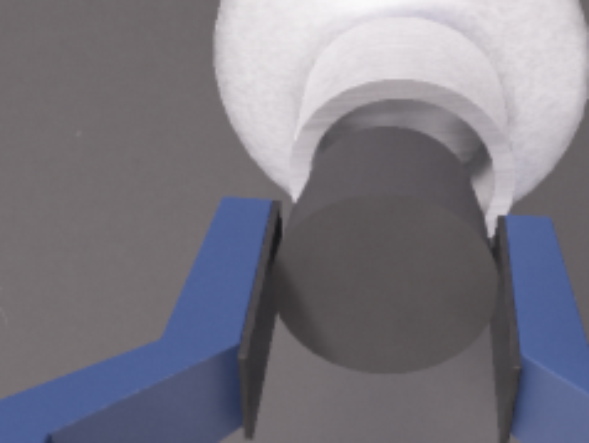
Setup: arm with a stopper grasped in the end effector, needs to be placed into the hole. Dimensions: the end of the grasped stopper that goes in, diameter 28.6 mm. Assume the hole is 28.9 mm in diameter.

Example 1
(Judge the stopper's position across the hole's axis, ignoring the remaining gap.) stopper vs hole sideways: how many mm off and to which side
2 mm, left
